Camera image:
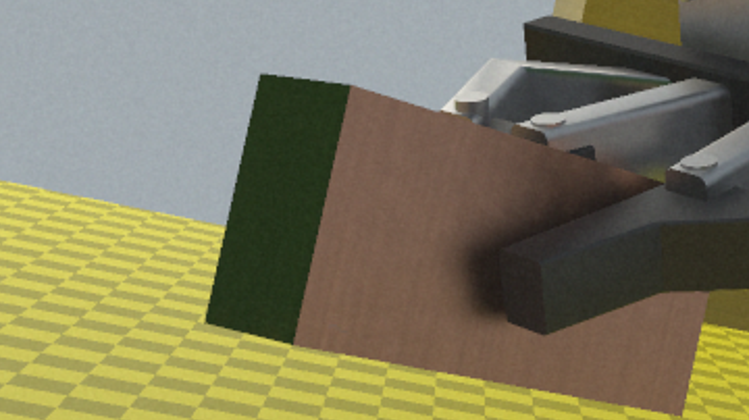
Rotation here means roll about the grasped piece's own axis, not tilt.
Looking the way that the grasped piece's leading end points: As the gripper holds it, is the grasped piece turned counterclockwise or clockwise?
clockwise
